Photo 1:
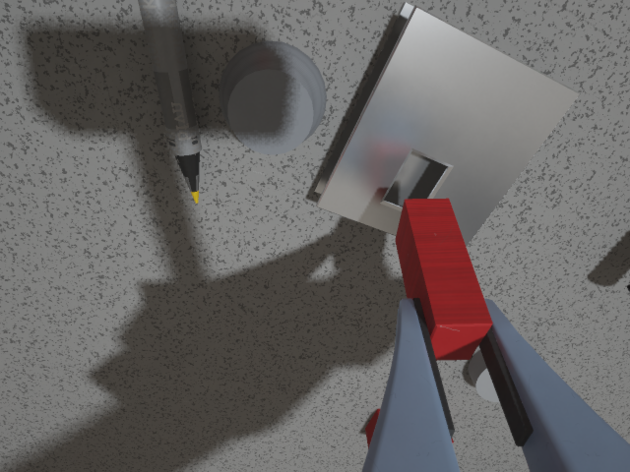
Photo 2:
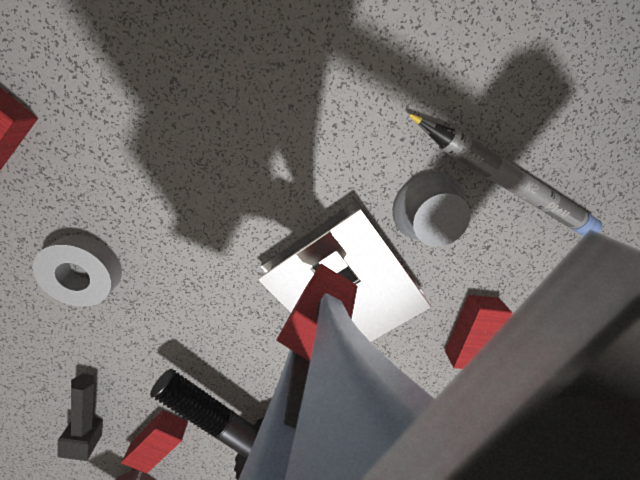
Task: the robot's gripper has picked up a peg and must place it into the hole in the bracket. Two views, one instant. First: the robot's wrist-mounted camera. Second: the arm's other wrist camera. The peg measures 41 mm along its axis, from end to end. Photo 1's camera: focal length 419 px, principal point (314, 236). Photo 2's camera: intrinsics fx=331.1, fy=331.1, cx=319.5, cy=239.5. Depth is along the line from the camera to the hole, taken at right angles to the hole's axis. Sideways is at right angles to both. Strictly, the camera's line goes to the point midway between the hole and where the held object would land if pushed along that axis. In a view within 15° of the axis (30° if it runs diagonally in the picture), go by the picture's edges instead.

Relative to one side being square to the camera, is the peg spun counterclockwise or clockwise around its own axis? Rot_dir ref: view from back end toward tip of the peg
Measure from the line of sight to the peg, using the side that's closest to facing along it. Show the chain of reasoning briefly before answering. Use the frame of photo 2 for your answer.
Across its tip, its midline runs from (313, 274) to (349, 297)
Square to the camera, that would run from (311, 277) to (352, 293)
So it's rolled about 12° clockwise
Answer: Clockwise
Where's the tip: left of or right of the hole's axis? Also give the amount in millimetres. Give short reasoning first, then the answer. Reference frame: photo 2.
Tip at (331, 285), hole at (335, 274)
Gap along the axis ≈ 14.4 mm
Pushed straight in, it lands at (329, 268)
Its miss has a component of 5.5 px left
Scale that way ≈ 2.17 px/mm
Offset = 5.5 / 2.17 = 2.5 mm
Answer: Left, 2.5 mm
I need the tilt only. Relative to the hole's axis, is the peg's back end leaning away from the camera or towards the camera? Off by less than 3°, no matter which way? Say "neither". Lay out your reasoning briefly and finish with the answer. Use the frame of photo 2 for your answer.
Tip at (331, 285)
30 mm back along its center line: (317, 322)
If it were straight, that would be at (338, 335)
The difference has a component of 13.0 px towards the camera
At about 2.33 px/mm, that's 13.0 / 2.33 = 5.6 mm
Its back end leans asin(5.6 / 30) = 11° that way, so its tip points away from the camera
Answer: Towards
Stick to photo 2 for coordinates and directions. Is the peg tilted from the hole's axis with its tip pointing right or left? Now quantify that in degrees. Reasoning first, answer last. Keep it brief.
Tip at (331, 285)
30 mm back along its center line: (317, 322)
If it were straight, that would be at (338, 335)
The difference has a component of 18.6 px left
At about 2.97 px/mm, that's 18.6 / 2.97 = 6.3 mm
Its back end leans asin(6.3 / 30) = 12° that way, so its tip points right
Answer: Right, 12°
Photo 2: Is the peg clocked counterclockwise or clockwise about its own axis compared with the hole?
Counterclockwise
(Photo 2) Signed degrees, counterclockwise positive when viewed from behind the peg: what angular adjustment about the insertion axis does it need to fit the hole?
-24
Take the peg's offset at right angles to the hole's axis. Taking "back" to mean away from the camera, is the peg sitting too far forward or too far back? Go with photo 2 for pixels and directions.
too far forward
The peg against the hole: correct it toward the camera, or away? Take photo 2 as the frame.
away
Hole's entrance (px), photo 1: (416, 185)
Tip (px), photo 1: (420, 219)
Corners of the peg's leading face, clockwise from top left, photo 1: (404, 198), (448, 197), (434, 238), (394, 239)
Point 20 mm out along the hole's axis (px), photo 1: (433, 215)
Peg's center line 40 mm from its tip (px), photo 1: (452, 338)
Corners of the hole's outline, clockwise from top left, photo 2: (311, 268), (336, 252), (359, 280), (335, 295)
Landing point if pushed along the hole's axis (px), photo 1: (409, 197)
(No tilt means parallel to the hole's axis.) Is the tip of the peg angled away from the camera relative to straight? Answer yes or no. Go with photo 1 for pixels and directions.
no
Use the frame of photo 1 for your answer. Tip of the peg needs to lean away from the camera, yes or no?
Yes
